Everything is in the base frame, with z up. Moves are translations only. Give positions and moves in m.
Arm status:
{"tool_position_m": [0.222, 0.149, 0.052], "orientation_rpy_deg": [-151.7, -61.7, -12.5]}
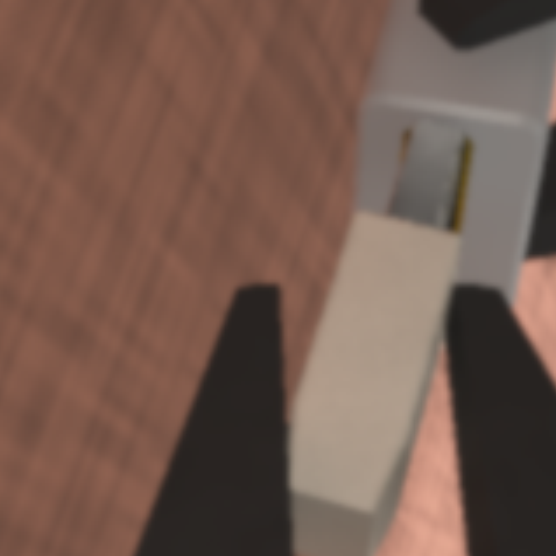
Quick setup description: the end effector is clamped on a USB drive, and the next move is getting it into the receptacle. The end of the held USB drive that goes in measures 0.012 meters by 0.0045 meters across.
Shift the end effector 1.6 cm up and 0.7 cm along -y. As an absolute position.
[0.222, 0.142, 0.068]
